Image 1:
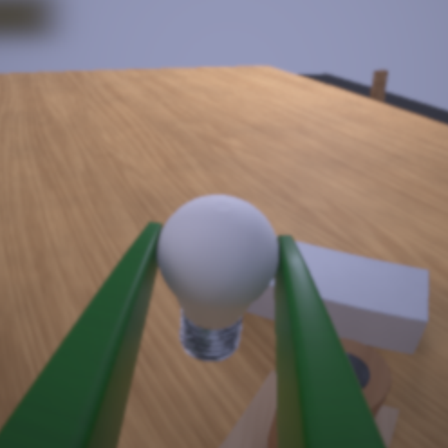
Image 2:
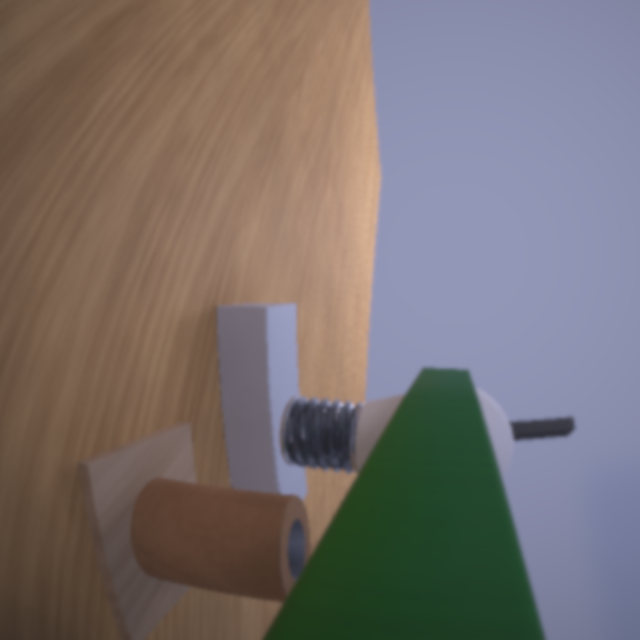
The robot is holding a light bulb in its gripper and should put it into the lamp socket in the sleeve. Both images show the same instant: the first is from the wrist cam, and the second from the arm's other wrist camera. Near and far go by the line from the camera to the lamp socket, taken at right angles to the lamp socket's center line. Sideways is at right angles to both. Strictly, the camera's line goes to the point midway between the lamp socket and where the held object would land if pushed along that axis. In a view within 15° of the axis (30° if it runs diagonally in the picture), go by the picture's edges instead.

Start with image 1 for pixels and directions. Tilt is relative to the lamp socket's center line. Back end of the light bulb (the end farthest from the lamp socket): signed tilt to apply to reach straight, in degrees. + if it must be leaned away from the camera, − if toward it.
6.1°

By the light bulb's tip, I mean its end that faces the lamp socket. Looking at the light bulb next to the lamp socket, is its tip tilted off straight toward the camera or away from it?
Its tip is tilted off away from the camera.

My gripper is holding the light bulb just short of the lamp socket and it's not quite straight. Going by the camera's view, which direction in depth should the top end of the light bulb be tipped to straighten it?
Away from the camera

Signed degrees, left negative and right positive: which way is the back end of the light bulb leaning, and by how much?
+1.9°

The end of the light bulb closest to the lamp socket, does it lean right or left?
It leans left.

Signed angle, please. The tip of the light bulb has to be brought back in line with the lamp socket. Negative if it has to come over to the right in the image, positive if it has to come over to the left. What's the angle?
-1.9°

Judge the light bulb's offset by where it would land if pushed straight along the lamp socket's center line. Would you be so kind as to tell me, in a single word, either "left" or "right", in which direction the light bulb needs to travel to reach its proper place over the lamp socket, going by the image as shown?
right

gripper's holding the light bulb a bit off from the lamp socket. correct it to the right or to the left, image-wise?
to the right
